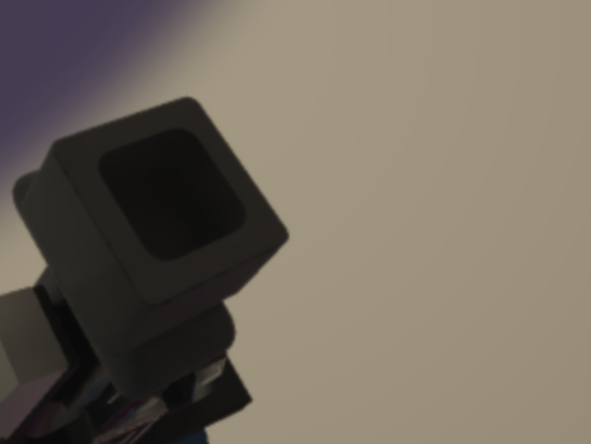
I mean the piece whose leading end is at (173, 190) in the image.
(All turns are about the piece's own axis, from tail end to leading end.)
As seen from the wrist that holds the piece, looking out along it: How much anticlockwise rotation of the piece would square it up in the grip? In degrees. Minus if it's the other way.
4

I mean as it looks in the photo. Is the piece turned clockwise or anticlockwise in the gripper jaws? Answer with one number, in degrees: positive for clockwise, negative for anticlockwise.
-4
